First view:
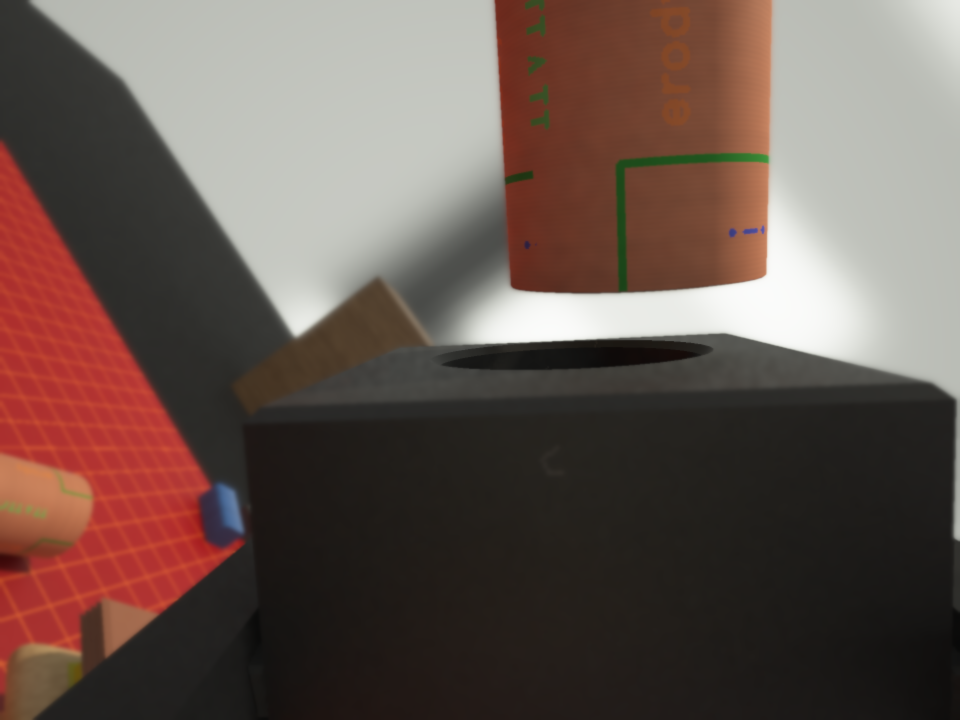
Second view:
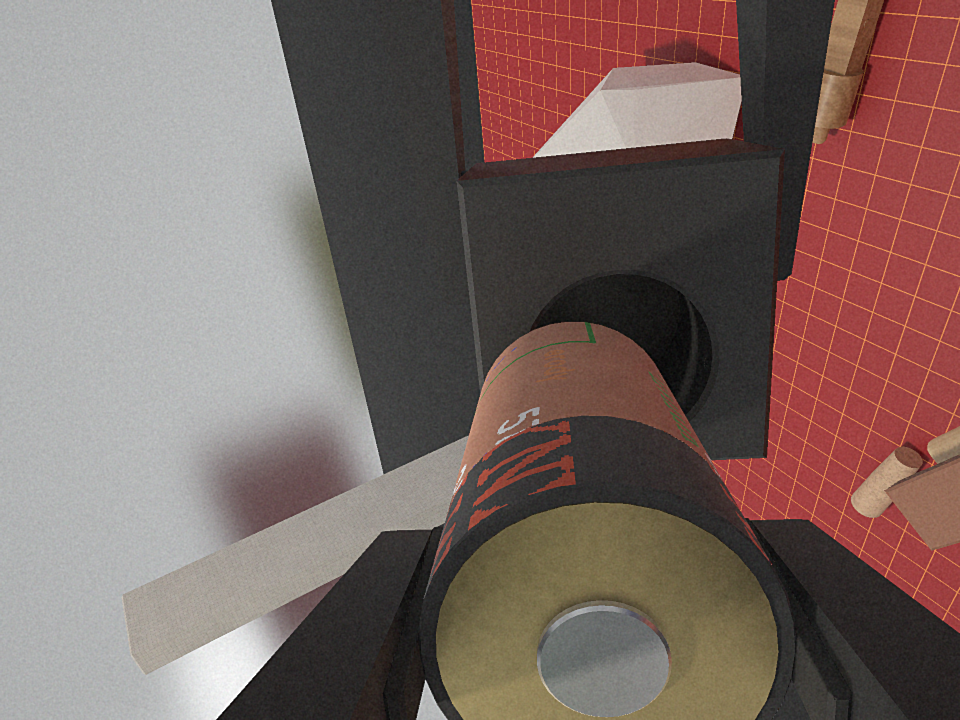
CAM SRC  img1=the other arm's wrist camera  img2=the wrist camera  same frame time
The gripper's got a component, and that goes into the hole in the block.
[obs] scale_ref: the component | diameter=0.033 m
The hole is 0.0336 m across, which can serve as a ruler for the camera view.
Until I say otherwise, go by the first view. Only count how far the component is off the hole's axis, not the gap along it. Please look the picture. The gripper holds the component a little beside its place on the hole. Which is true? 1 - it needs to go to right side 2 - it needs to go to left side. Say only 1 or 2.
2
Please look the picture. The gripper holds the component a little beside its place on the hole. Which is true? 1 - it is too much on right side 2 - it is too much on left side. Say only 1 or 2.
1
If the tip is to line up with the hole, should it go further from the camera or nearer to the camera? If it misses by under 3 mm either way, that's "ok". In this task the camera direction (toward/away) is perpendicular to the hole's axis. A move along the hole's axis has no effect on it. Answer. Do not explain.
nearer
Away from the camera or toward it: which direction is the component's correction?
Toward the camera.
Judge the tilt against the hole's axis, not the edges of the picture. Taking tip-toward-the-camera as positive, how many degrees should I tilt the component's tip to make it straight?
5.2 degrees
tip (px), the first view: (633, 281)
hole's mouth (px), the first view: (567, 352)
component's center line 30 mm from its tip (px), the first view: (628, 41)
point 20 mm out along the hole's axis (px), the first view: (561, 194)
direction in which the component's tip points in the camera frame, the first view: [0.07, 0.98, 0.19]
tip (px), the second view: (572, 412)
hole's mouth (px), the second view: (619, 364)
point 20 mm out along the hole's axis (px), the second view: (633, 411)
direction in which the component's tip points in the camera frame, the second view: [0.09, -0.27, 0.96]
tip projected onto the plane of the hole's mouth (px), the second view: (570, 392)
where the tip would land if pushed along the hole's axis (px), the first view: (635, 345)
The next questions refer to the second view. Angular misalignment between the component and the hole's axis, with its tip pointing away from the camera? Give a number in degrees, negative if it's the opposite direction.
5.1
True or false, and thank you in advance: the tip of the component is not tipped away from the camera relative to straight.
False
